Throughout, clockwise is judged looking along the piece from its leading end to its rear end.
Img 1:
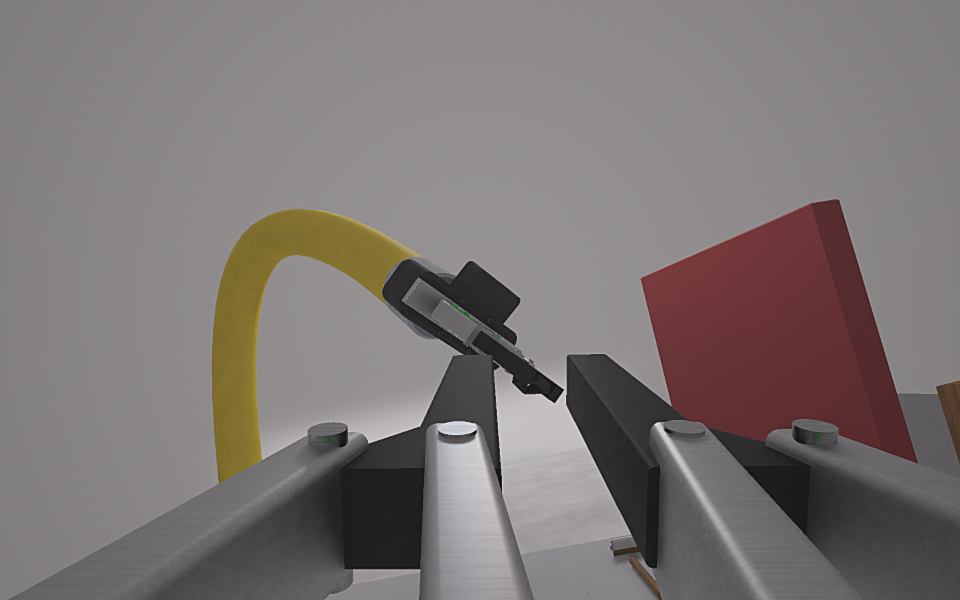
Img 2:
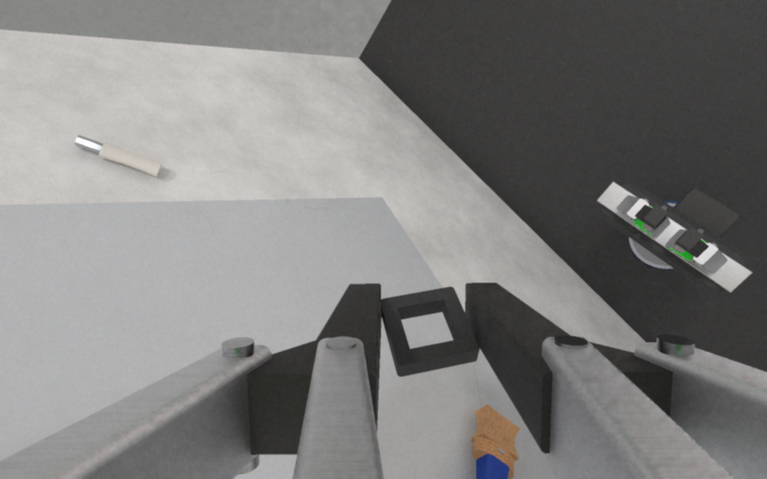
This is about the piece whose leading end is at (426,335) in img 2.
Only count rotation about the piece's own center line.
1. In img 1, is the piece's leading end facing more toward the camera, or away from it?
toward
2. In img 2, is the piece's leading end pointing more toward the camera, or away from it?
away
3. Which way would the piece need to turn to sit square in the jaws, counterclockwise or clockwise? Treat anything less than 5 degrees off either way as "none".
counterclockwise
